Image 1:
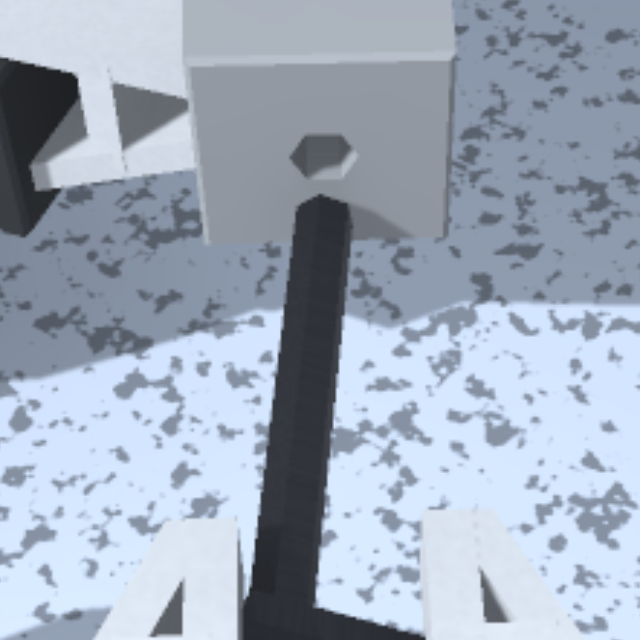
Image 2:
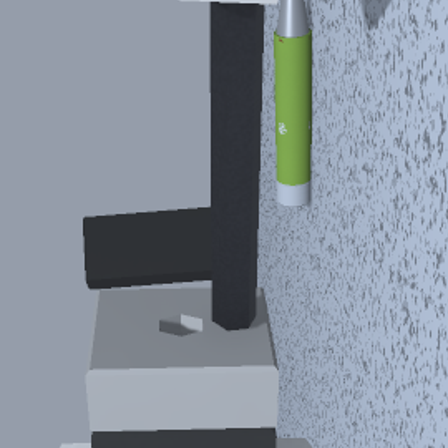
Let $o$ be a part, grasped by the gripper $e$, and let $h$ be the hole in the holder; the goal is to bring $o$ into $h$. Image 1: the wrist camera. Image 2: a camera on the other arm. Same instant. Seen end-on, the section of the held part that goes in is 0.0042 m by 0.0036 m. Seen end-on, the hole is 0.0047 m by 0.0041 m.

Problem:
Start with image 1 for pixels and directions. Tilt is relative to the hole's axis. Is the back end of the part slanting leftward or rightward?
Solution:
It slants leftward.
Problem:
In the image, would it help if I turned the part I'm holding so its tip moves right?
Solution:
No
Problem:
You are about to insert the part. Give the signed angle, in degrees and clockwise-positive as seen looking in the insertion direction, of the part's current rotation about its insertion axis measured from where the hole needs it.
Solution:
+22°
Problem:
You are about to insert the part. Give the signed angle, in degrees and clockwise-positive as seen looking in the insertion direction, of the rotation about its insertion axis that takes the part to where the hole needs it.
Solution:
-22°
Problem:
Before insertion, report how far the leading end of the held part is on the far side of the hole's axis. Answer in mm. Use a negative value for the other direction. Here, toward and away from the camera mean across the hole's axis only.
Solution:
+4.9
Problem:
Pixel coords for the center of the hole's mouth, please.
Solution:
[323, 157]
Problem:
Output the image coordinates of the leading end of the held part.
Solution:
[325, 213]
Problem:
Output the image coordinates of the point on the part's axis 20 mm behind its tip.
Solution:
[299, 441]
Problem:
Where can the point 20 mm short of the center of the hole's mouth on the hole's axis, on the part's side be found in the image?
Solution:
[334, 389]
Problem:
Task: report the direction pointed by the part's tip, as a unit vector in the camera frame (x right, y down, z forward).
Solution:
[0.05, -0.85, 0.52]
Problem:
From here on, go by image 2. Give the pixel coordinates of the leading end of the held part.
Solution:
[233, 320]
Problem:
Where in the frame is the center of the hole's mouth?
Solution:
[181, 325]
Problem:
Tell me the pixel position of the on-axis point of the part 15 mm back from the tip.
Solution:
[235, 165]
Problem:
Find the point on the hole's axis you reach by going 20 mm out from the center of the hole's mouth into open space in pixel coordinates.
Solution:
[175, 100]
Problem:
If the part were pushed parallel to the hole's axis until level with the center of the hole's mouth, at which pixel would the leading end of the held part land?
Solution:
[233, 324]
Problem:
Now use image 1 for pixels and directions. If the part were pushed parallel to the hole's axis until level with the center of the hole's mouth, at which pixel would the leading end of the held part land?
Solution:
[325, 209]
